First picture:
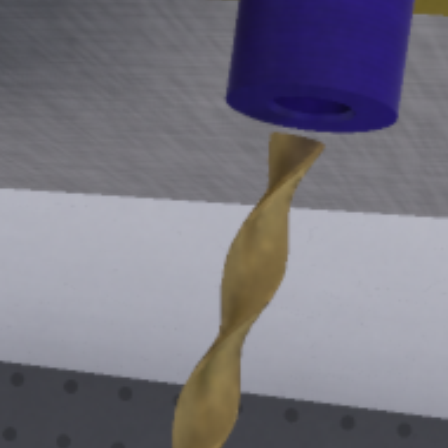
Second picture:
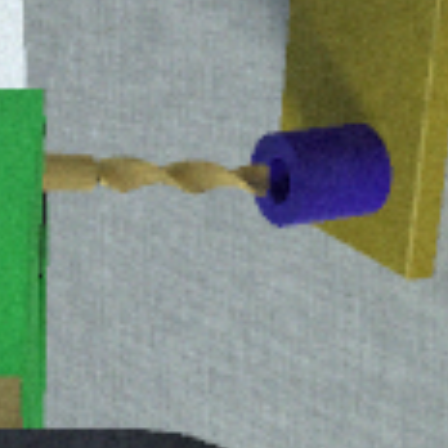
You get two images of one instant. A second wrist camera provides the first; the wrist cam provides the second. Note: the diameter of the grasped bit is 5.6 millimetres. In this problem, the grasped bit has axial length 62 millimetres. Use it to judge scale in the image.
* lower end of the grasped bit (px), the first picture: [297, 139]
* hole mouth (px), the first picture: [311, 109]
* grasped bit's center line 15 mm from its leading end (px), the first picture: [245, 294]
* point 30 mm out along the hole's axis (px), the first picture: [265, 432]
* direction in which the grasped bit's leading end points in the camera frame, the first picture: [0.32, -0.95, 0.03]
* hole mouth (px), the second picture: [275, 180]
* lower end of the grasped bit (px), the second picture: [263, 180]
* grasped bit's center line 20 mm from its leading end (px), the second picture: [166, 176]
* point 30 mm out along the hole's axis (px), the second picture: [116, 201]
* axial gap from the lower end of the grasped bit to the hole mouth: 3 mm
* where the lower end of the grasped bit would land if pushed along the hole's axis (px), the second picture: [280, 178]
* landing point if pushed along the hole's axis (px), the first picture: [302, 105]
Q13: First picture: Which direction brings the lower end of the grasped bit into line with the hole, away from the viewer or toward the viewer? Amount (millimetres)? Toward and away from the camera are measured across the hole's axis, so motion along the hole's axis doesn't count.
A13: 1 mm away
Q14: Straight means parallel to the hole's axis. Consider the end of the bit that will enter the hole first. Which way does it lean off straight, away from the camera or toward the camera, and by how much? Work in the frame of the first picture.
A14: Away from the camera, 4°
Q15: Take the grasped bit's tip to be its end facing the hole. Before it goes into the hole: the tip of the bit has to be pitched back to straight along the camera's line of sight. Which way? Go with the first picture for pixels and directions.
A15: Toward the lens
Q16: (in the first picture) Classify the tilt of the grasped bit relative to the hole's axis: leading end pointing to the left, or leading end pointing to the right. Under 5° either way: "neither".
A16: right
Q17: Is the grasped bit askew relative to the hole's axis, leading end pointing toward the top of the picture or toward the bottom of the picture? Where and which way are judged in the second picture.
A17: down
